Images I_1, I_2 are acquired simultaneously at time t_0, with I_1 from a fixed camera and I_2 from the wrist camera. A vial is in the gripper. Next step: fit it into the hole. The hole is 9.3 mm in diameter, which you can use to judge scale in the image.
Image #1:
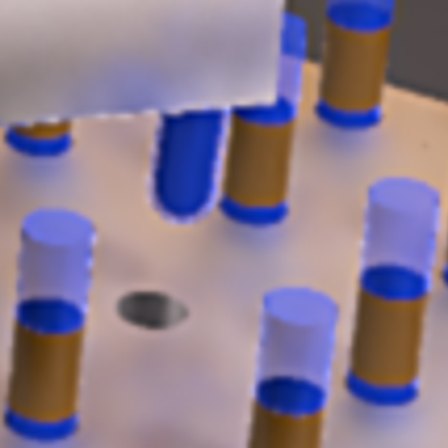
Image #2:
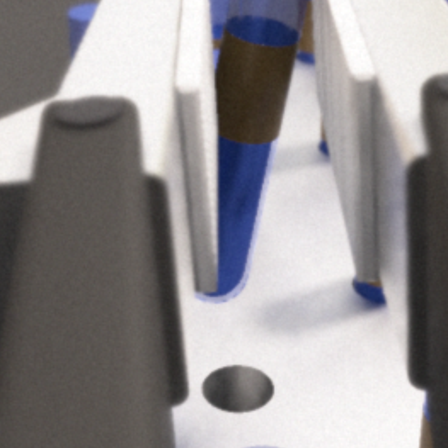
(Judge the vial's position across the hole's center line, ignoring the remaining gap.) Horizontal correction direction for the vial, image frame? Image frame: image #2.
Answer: right

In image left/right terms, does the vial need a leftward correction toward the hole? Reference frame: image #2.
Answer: No

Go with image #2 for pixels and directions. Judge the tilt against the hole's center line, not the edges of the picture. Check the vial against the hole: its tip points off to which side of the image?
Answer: Left

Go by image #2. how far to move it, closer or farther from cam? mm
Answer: closer, 4 mm

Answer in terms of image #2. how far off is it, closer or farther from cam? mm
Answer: farther, 4 mm
